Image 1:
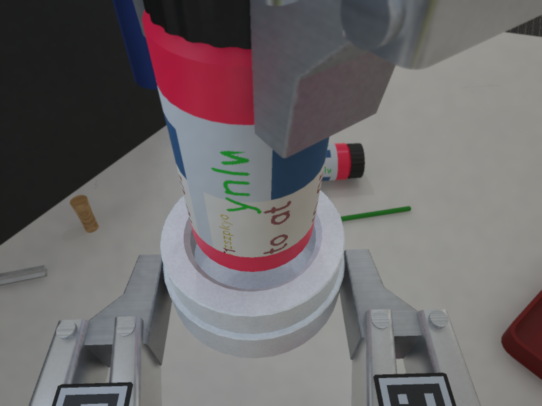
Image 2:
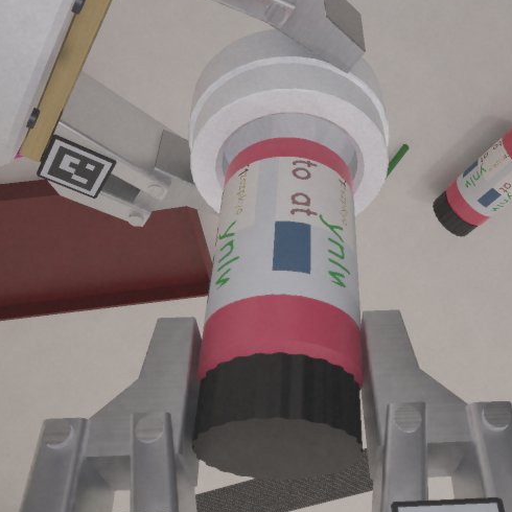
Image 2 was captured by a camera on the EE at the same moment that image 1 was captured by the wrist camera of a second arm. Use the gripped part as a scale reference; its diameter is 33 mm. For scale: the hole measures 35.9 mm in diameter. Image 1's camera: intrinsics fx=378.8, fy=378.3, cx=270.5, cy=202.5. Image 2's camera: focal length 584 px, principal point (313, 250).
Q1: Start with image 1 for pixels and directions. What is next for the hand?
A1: Swing the gripped part's back end 2° further from the camera, pivoting on its leading end. Then push it straight in.
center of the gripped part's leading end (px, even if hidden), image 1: (253, 222)
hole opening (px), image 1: (253, 229)
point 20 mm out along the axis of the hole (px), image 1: (249, 179)
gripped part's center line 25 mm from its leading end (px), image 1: (251, 156)
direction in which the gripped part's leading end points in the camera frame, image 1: [-0.02, 0.64, 0.77]
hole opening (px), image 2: (290, 172)
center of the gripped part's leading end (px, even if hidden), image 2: (289, 181)
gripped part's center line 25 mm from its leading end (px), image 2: (286, 256)
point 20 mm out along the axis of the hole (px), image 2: (291, 229)
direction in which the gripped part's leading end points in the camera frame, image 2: [0.00, -0.78, 0.63]
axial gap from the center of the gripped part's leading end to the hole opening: 3.5 mm
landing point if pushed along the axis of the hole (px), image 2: (289, 172)
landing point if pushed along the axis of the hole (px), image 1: (253, 230)
